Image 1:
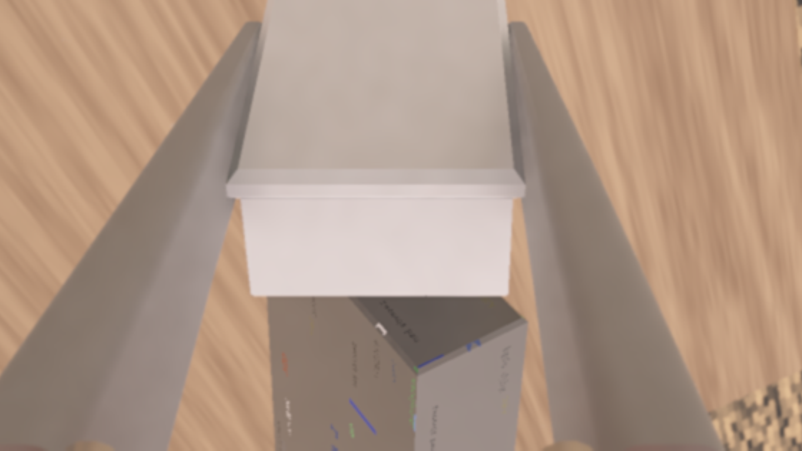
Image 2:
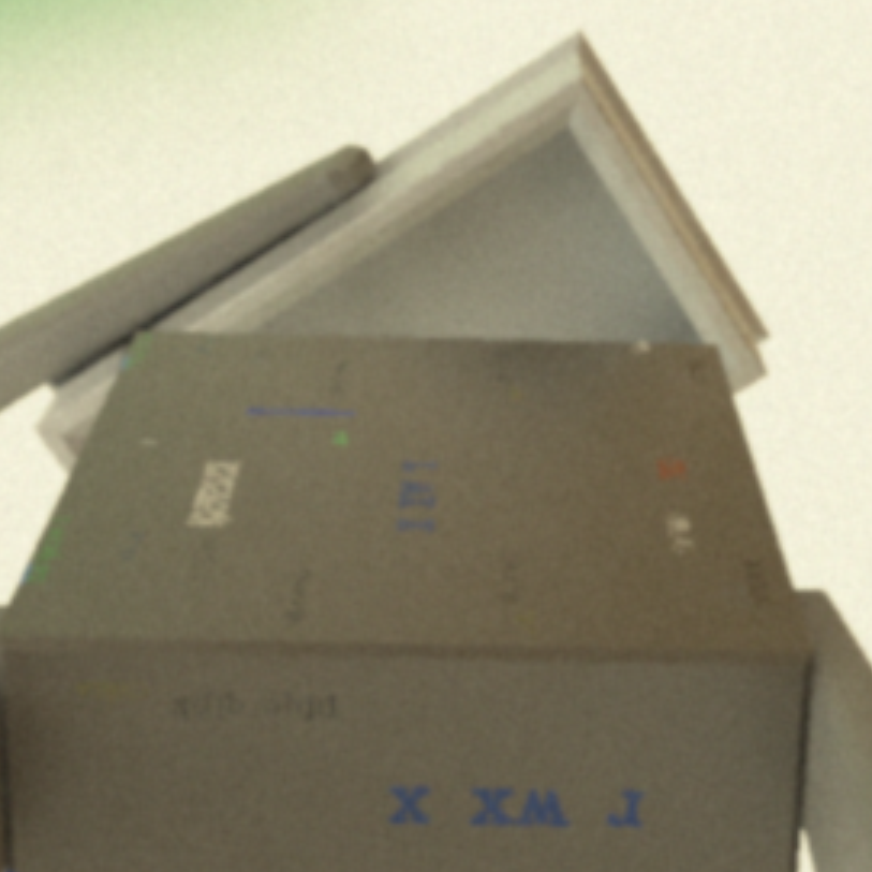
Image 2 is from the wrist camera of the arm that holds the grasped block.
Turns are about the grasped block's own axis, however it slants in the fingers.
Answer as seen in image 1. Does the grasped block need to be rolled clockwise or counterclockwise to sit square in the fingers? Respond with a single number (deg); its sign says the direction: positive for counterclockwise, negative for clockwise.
-2

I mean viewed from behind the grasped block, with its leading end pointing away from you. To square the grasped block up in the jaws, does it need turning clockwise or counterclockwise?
Counterclockwise

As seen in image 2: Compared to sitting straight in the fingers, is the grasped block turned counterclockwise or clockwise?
Clockwise

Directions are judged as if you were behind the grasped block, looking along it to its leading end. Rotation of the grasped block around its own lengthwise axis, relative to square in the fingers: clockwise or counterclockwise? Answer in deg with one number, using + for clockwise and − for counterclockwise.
2
